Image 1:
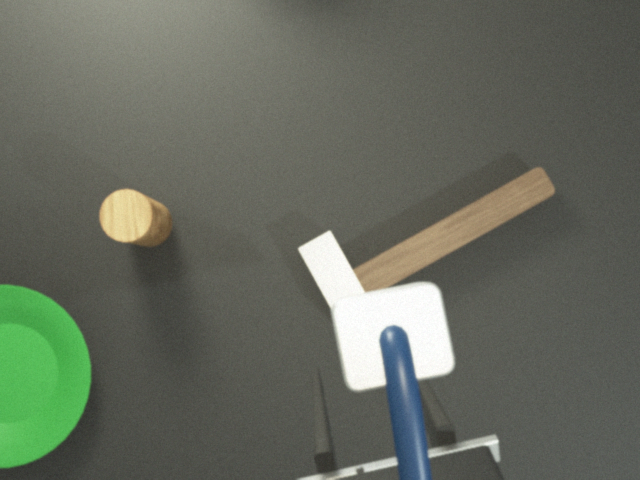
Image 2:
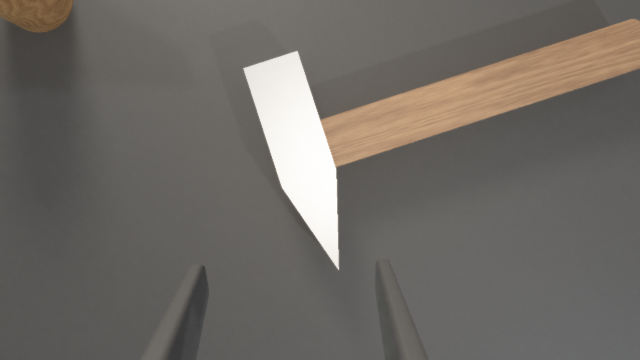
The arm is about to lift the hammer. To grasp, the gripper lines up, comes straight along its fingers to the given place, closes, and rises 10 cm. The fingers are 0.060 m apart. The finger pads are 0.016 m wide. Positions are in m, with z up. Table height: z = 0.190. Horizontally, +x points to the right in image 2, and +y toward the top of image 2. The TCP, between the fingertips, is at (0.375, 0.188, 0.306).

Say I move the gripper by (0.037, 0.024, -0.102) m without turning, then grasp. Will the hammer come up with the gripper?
No

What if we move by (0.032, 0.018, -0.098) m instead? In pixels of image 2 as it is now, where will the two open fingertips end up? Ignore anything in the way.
(304, 212) and (411, 209)

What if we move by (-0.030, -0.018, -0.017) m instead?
(139, 317) and (293, 312)

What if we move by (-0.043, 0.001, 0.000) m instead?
(85, 275) and (254, 270)
